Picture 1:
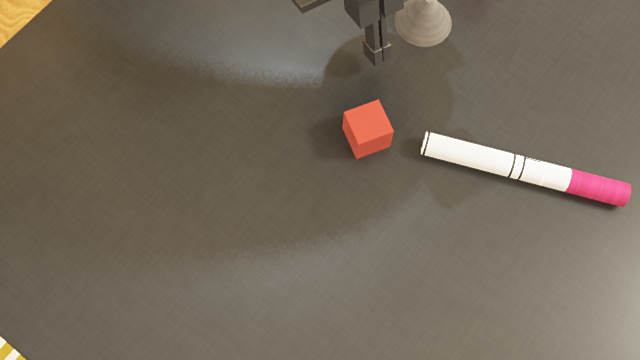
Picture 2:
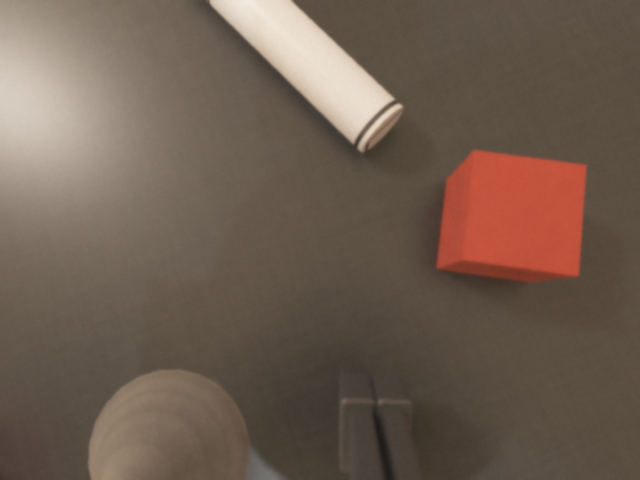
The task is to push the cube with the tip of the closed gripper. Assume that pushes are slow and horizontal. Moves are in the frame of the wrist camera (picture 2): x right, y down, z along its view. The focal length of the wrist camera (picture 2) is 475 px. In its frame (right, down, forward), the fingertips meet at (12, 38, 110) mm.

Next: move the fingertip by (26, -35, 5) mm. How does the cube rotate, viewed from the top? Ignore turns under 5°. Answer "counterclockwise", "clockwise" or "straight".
clockwise

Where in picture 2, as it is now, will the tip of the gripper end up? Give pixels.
(475, 252)
